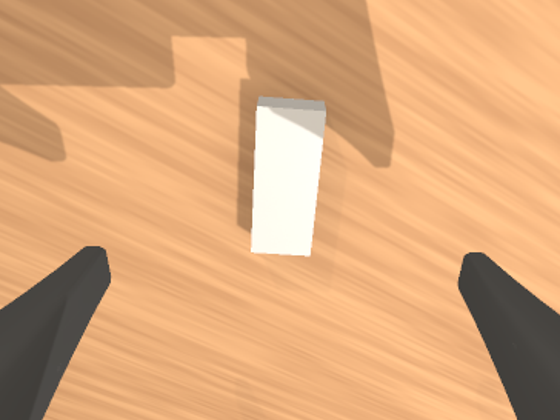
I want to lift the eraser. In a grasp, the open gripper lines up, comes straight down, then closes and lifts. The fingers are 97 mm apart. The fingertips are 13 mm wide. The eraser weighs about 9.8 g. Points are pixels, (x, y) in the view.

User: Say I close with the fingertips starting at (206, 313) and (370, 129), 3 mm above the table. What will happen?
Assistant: A finger catches its edge, and pushes it aside.
